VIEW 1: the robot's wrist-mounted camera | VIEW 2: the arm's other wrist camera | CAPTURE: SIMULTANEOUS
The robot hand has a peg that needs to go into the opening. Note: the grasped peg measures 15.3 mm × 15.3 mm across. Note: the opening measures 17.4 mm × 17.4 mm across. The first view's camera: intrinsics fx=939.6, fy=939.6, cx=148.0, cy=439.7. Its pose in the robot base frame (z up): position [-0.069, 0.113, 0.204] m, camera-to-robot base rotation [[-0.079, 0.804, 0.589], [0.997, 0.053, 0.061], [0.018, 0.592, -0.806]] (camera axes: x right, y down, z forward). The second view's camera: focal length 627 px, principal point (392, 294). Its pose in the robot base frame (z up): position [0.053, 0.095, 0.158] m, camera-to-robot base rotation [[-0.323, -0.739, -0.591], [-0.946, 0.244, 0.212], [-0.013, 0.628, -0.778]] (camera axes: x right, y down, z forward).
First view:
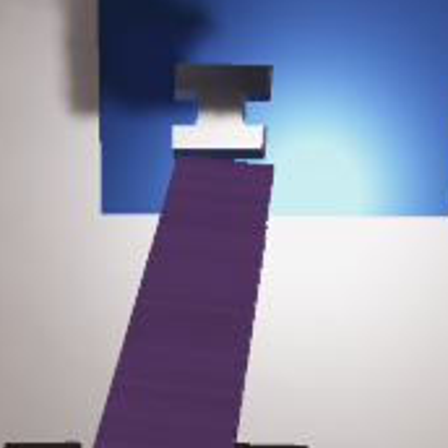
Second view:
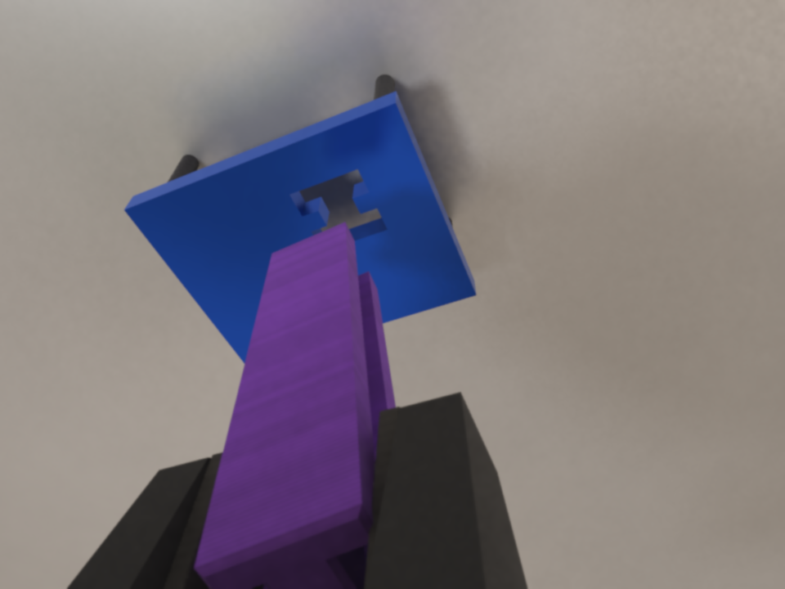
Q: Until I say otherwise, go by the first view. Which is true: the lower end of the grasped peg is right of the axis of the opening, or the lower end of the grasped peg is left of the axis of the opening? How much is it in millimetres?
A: 3.1 mm left

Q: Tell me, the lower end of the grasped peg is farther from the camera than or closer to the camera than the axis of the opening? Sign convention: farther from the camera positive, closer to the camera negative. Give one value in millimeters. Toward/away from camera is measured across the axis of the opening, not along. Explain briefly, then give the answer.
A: The first view: tip at (223, 200), opening at (221, 113)
The second view: tip at (325, 270), opening at (339, 212)
Let g be the gap along the axis, d the offset away from the first view's camera, and s the offset to the right in the first view
s ≈ -3.1 mm
In the first view it looks 12.8 mm out along the axis: 0.31 g + 0.95 d + 0.03 s = 12.8
In the second view it looks 11.5 mm out along the axis: 0.53 g - 0.56 d + 0.64 s = 11.5
Solving: g = 29.6 mm, d = 3.9 mm
=> +3.9

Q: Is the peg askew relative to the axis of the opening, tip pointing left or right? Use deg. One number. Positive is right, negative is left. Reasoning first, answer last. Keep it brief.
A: Tip at (223, 200)
50 mm back along its center line: (176, 420)
If it were straight, that would be at (257, 363)
The difference has a component of 94.8 px left
At about 8.22 px/mm, that's 94.8 / 8.22 = 11.5 mm
Its back end leans asin(11.5 / 50) = 13° that way, so its tip points right
=> +13

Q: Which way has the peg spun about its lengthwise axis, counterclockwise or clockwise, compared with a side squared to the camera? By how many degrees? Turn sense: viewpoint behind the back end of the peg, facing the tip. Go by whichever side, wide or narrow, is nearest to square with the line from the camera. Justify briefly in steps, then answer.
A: Across its tip, its midline runs from (180, 195) to (266, 204)
Square to the camera, that would run from (180, 191) to (265, 209)
So it's rolled about 7° counterclockwise
=> 7 degrees counterclockwise

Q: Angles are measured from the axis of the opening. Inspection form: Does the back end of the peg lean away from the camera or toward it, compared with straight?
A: The back end leans 8° away from the camera.

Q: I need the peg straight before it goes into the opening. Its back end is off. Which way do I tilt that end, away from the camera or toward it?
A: Toward the camera.
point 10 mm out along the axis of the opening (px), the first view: (226, 131)
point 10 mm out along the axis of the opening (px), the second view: (335, 235)
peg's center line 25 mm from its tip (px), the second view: (324, 330)
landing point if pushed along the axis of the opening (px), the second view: (338, 193)
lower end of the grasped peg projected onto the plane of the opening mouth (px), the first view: (210, 138)

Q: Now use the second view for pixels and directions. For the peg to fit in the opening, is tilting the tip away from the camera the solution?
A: No
